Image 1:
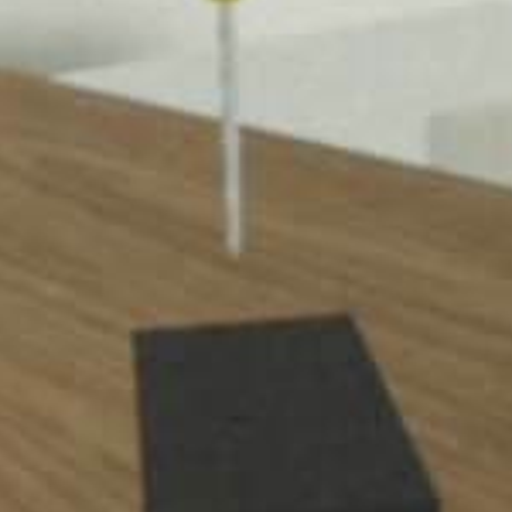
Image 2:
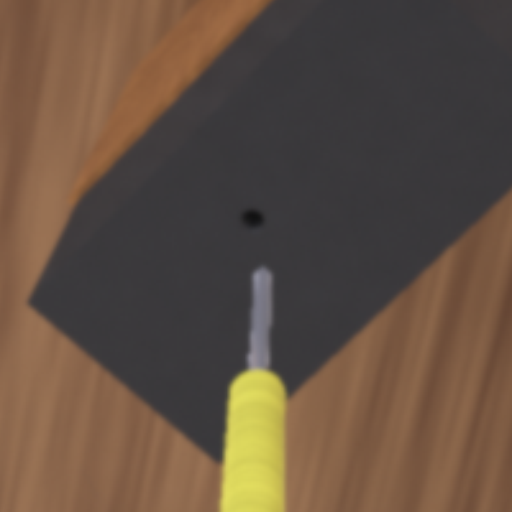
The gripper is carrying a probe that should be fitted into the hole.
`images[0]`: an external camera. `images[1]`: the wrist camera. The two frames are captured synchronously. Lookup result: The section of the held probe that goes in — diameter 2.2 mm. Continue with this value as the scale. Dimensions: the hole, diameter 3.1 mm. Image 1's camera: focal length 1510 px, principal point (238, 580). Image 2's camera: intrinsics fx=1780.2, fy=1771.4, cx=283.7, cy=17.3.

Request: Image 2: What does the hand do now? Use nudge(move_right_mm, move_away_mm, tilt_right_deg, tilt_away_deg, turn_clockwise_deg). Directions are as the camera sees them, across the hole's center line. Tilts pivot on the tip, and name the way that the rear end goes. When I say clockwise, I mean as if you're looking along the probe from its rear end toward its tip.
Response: nudge(-3.0, 3.5, -4, 3, 0)
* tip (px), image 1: (235, 265)
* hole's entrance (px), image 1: (240, 417)
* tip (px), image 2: (263, 267)
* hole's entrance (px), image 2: (253, 220)
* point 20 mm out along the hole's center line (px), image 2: (238, 277)
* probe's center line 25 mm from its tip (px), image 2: (259, 345)
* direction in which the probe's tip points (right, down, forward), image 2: [0.01, -0.25, 0.97]
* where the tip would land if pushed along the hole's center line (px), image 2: (277, 203)
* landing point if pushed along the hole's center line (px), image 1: (243, 405)
